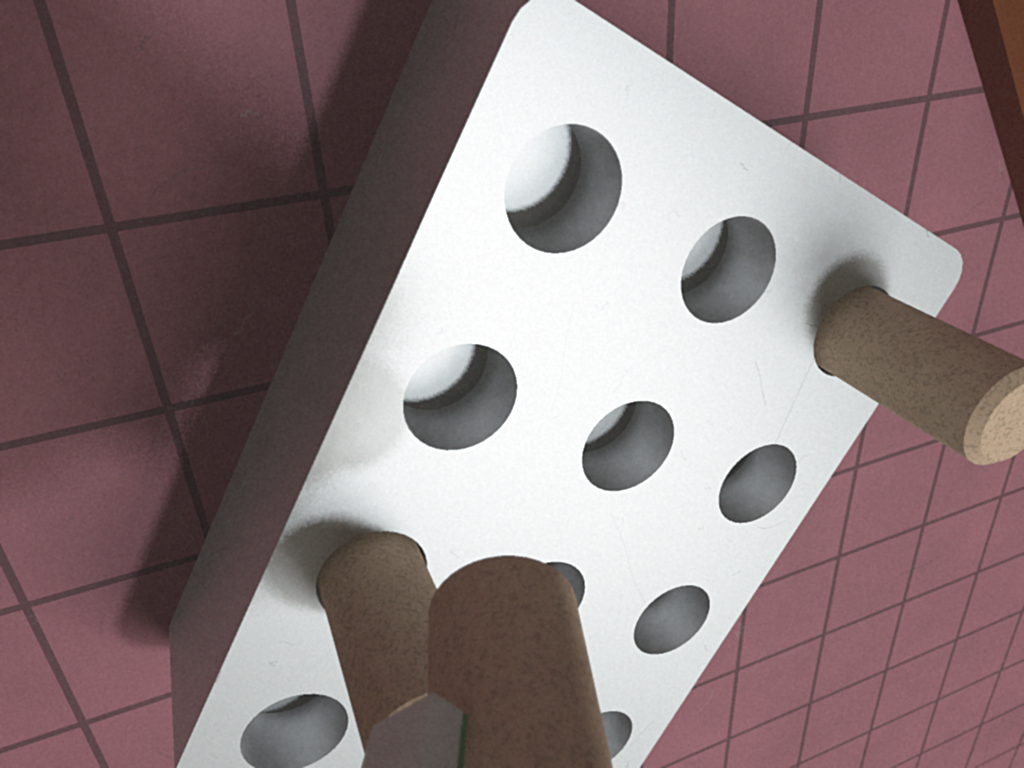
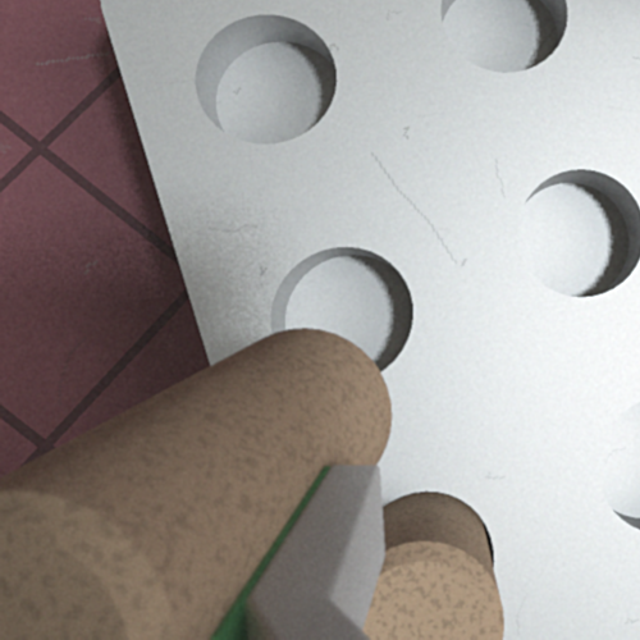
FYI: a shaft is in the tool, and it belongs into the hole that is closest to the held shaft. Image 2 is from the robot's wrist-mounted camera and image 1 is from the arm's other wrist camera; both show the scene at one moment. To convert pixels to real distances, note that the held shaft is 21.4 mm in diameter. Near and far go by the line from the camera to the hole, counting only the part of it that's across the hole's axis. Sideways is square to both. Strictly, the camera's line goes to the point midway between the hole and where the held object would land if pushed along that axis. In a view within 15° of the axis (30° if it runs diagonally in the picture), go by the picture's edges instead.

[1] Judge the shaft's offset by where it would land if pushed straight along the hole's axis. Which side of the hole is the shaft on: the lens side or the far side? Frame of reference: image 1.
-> the far side
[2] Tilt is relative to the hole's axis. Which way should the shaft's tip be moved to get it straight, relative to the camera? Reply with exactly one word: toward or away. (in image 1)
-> toward
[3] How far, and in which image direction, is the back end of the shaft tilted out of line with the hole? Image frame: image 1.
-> 15° to the left
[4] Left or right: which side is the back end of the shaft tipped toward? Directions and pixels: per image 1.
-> Left
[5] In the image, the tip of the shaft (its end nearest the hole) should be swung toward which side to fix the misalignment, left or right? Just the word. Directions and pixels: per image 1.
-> left
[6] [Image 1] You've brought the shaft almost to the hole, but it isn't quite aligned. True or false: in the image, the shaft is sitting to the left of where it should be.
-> True
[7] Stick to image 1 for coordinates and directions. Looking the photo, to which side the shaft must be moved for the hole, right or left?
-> Right
